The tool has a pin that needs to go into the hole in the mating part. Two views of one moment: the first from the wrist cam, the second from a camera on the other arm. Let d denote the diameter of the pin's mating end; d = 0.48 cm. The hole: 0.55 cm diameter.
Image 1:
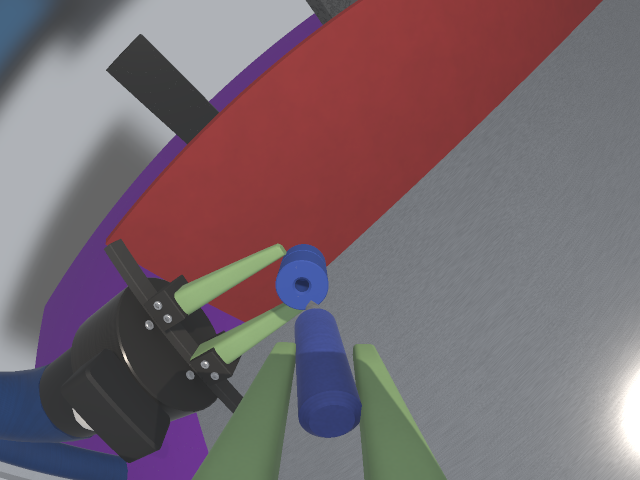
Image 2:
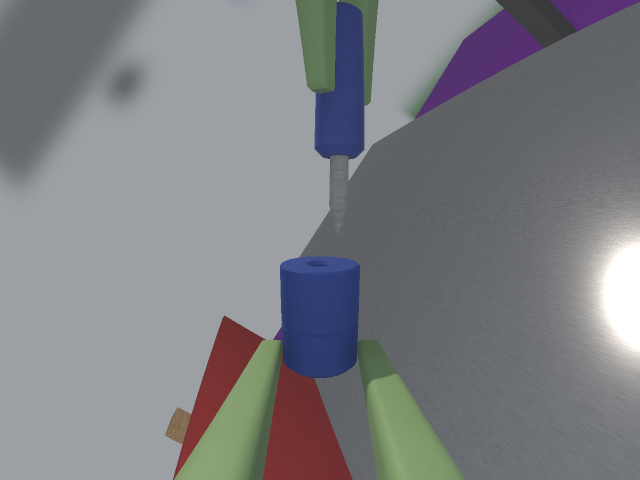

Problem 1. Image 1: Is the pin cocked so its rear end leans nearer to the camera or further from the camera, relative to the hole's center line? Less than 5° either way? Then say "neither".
neither
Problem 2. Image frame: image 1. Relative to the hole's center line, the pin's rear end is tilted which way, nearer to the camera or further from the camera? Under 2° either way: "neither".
neither
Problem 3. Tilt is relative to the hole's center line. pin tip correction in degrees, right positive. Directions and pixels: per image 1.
4
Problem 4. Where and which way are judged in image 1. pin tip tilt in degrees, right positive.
-4
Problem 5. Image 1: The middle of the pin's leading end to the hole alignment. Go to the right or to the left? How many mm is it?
left, 3.7 mm
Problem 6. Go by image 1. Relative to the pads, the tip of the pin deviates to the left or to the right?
left
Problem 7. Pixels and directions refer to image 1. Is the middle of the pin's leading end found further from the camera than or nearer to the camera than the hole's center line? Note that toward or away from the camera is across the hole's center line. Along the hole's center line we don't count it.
further
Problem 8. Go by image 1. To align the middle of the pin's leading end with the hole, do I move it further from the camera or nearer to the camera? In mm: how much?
nearer, 3.0 mm
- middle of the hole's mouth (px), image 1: [301, 286]
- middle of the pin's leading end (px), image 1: [311, 301]
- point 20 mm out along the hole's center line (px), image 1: [300, 307]
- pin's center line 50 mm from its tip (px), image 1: [324, 380]
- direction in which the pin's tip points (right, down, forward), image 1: [-0.09, -0.20, 0.98]
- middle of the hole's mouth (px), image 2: [320, 263]
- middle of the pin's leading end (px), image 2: [337, 233]
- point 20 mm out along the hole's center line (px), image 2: [320, 184]
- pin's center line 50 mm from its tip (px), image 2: [340, 52]
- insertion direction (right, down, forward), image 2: [0.00, 0.99, 0.14]
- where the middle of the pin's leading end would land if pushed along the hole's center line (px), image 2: [337, 262]
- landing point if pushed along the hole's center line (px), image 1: [311, 293]
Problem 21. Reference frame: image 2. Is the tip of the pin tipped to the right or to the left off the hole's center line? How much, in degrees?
left, 1°
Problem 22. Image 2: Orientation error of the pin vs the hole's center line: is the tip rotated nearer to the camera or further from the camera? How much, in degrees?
nearer, 4°
